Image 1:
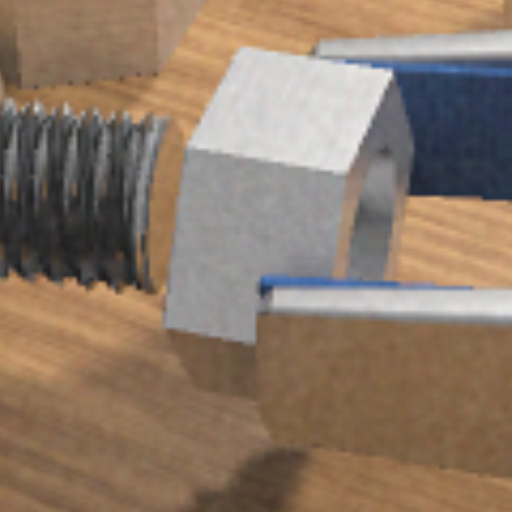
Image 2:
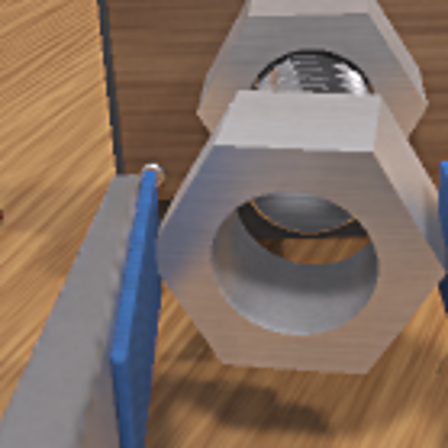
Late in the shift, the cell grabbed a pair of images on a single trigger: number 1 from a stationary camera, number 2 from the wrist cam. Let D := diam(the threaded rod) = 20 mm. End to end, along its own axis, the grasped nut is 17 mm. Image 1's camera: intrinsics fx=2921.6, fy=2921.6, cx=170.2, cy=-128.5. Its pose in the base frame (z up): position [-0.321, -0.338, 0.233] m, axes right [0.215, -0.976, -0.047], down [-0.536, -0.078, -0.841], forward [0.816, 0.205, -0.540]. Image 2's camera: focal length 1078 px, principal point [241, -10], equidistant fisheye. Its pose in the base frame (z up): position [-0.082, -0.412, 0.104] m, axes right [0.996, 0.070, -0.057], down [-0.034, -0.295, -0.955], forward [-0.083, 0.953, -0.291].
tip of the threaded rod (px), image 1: [167, 205]
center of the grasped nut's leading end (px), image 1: [215, 217]
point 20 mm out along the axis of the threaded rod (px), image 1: [352, 224]
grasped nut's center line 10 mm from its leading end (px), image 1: [306, 233]
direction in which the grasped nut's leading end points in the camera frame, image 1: [-0.95, -0.14, 0.29]
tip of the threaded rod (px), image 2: [310, 176]
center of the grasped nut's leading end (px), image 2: [309, 200]
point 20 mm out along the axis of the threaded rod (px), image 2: [308, 249]
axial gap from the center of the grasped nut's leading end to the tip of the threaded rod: 5.3 mm
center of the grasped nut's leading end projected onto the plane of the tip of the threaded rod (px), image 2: [310, 182]
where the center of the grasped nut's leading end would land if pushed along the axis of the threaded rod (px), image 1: [167, 212]

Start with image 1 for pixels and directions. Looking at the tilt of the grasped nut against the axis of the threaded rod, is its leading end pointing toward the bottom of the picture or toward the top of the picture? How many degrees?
up, 4°

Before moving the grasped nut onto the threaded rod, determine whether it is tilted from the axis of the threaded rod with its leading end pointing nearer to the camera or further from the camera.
further

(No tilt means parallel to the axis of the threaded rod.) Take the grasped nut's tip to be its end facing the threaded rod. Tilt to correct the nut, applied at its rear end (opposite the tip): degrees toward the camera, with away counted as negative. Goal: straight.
-4°
